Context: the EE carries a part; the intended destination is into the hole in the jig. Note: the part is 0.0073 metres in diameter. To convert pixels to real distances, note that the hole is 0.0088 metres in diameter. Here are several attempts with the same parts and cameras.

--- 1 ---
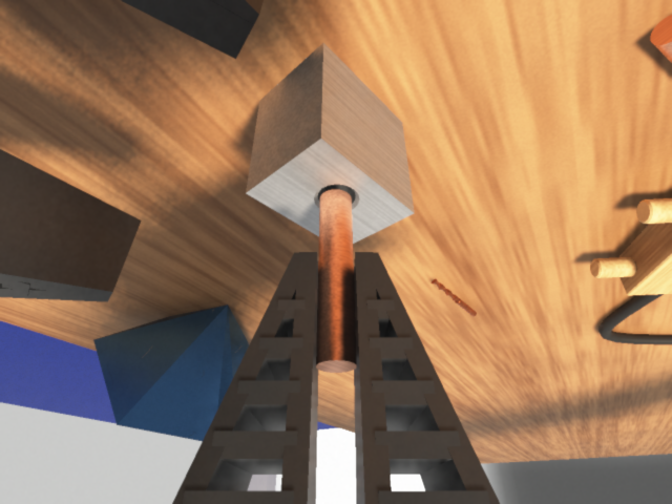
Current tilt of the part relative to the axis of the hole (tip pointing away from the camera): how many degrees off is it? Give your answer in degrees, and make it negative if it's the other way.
0
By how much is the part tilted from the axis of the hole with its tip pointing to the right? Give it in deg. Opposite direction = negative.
0
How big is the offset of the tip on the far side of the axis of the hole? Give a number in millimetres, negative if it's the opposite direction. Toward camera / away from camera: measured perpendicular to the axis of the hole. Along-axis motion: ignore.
-0.1
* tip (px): (335, 199)
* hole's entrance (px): (336, 199)
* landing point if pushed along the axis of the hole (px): (335, 199)

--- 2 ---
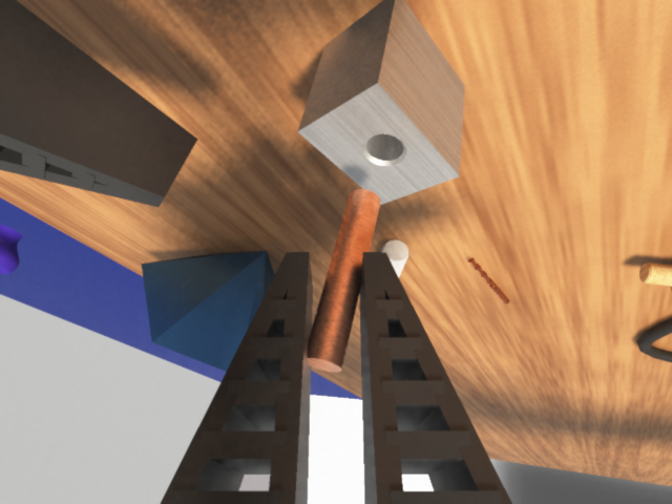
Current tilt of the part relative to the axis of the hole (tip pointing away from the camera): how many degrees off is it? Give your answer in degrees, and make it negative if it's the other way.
1
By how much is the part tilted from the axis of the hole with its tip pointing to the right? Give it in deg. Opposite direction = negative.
3
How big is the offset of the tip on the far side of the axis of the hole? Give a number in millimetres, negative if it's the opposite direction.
3.9
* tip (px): (364, 199)
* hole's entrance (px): (384, 150)
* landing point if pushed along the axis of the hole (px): (372, 160)

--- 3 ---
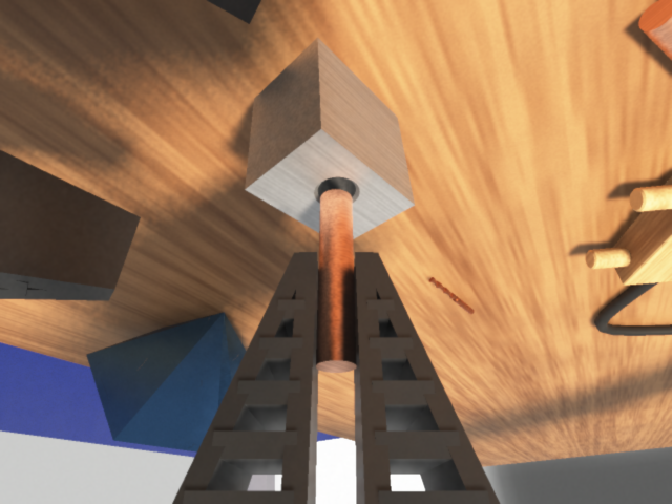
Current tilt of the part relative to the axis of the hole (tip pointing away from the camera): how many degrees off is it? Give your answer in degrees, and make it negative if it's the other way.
-1
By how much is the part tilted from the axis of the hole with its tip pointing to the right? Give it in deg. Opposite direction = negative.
3
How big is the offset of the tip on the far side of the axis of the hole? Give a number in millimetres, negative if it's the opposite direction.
1.3
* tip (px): (336, 199)
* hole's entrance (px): (337, 193)
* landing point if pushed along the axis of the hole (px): (336, 197)

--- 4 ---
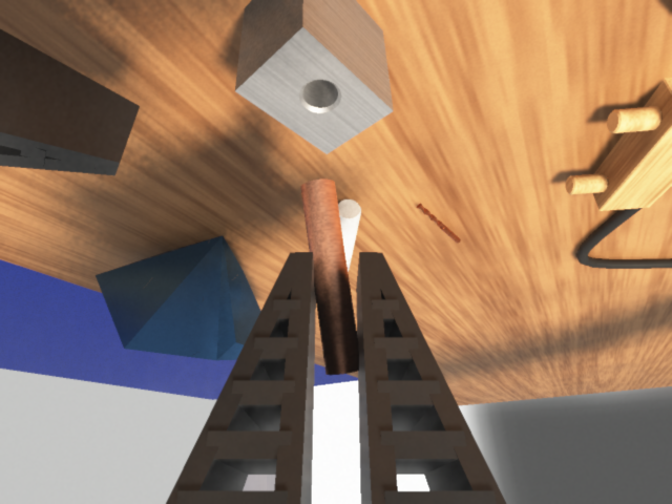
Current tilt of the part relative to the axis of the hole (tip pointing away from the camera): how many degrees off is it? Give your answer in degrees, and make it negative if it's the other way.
-18
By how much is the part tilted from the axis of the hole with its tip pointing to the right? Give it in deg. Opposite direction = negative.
-7
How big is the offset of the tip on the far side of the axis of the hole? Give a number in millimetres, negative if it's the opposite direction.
-1.5
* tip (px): (317, 185)
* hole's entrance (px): (320, 96)
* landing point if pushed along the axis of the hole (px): (316, 91)

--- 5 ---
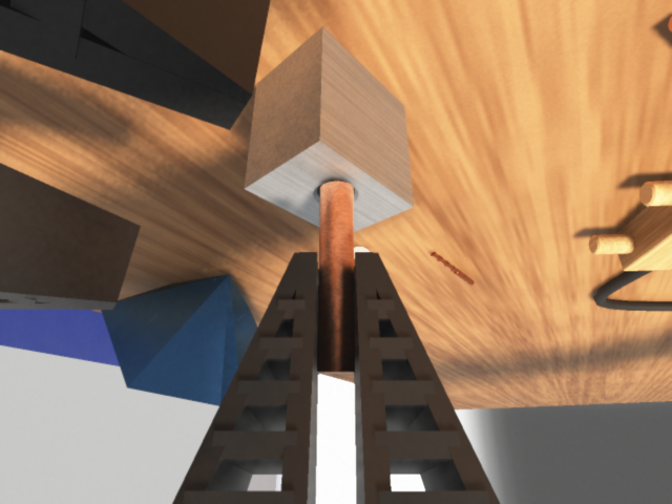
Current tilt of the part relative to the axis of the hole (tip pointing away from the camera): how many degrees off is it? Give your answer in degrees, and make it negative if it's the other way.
-8
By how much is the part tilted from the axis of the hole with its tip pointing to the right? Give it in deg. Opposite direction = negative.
0
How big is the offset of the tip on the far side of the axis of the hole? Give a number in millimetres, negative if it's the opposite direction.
-3.8
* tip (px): (336, 189)
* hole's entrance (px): (335, 194)
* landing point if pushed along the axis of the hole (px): (336, 185)

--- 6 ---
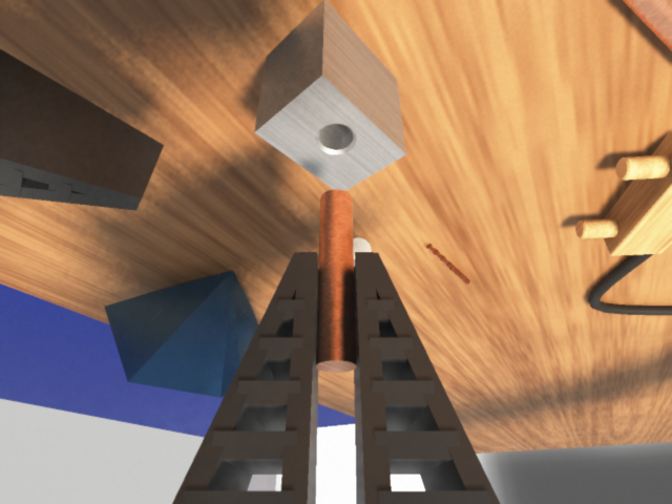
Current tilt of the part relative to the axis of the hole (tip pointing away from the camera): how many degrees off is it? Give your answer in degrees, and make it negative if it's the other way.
0
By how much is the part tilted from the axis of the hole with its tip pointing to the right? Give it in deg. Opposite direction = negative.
0
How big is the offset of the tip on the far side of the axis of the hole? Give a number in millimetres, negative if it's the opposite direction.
0.0
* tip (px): (336, 199)
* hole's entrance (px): (336, 139)
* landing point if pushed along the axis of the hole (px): (336, 139)
